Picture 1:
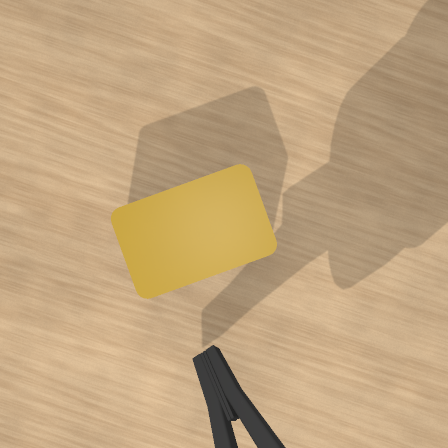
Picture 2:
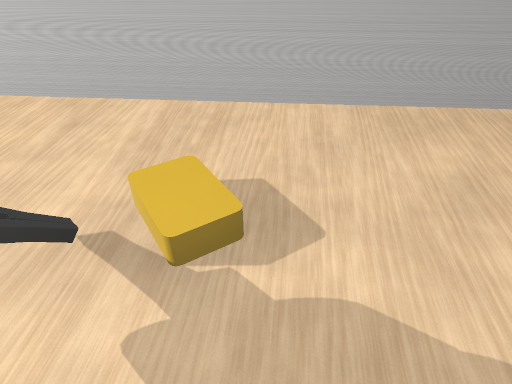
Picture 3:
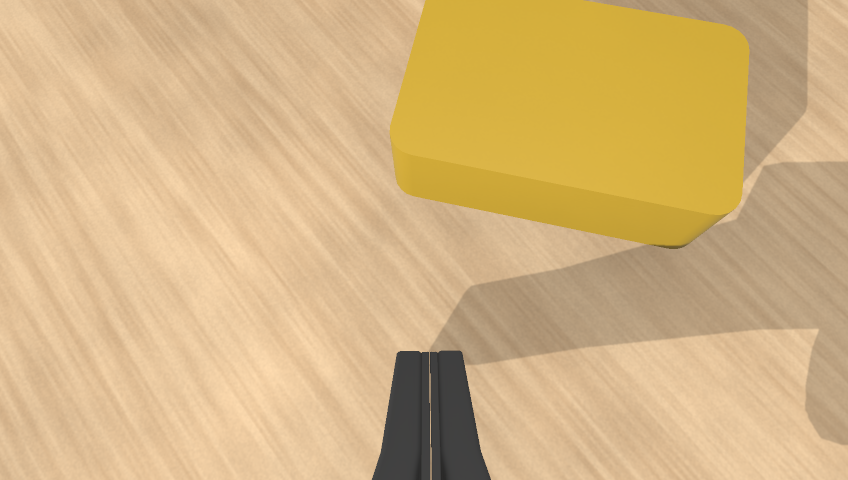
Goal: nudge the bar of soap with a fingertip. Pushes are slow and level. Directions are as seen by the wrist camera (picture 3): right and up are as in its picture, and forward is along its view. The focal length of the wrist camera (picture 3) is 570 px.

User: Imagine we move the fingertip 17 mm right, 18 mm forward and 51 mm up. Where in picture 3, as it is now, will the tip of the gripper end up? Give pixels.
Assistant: (492, 157)

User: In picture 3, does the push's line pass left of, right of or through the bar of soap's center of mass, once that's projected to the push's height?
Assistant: Left of it

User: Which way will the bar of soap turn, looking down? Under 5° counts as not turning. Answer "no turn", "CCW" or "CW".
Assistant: CW

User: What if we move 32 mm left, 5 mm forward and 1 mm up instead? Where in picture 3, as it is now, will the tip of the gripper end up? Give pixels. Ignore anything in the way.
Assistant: (294, 361)
